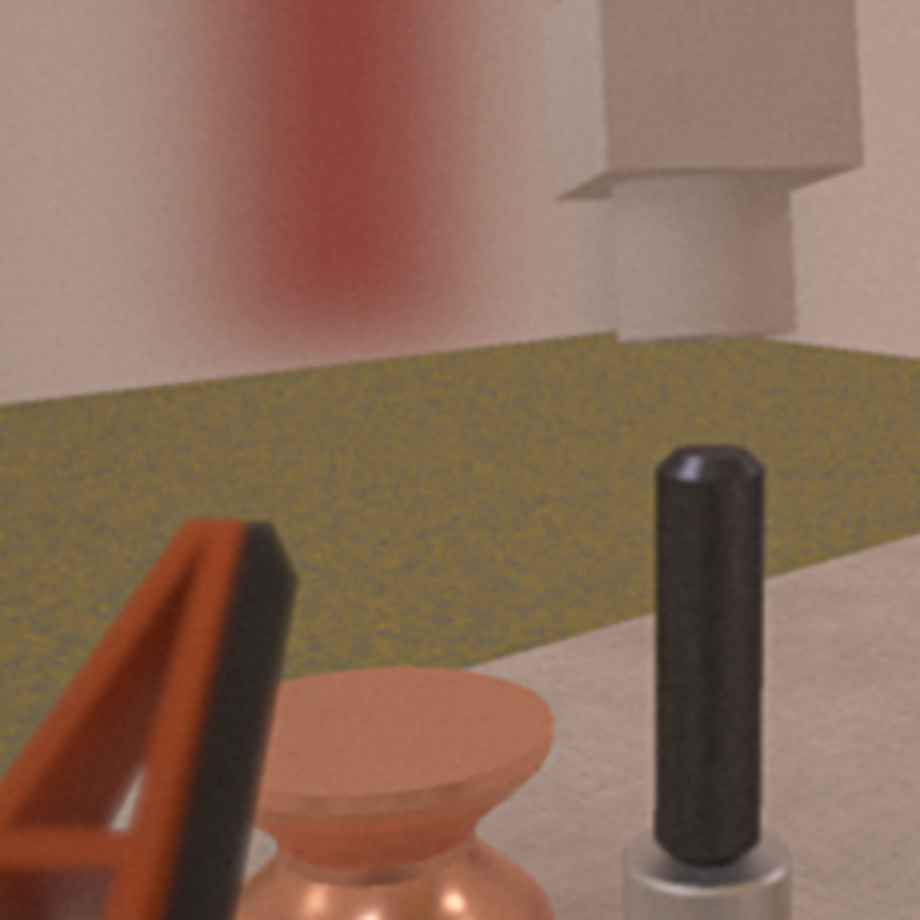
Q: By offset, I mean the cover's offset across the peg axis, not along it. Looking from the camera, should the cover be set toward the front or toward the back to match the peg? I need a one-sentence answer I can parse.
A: It should be set toward the front.
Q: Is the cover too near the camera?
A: No
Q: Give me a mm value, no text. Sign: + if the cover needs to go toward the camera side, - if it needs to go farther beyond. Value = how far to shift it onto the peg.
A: 21.0
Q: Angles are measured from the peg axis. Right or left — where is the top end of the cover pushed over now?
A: It is pushed over to the left.
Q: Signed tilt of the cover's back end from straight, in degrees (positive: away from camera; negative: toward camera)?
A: +8.6°
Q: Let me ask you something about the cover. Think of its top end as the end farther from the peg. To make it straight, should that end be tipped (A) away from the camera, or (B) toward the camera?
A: B
